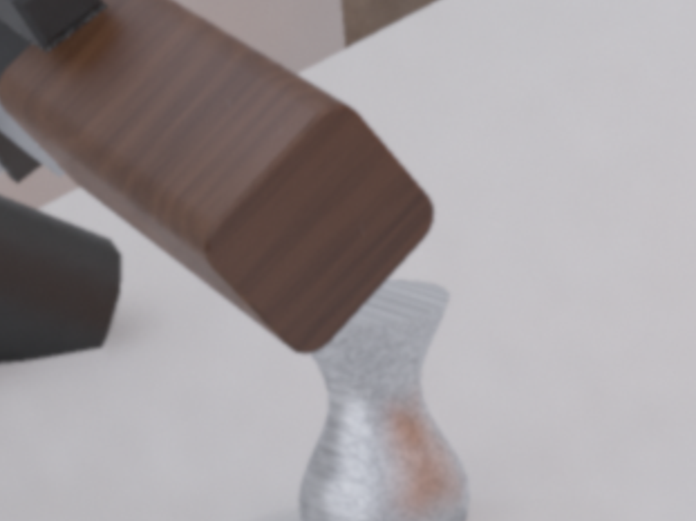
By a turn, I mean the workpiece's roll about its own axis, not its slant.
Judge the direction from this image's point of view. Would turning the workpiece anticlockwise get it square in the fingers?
no
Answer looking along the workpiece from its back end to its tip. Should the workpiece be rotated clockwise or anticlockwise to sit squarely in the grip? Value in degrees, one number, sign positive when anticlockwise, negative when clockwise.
9
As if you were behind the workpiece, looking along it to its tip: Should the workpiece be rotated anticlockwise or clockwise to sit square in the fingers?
anticlockwise
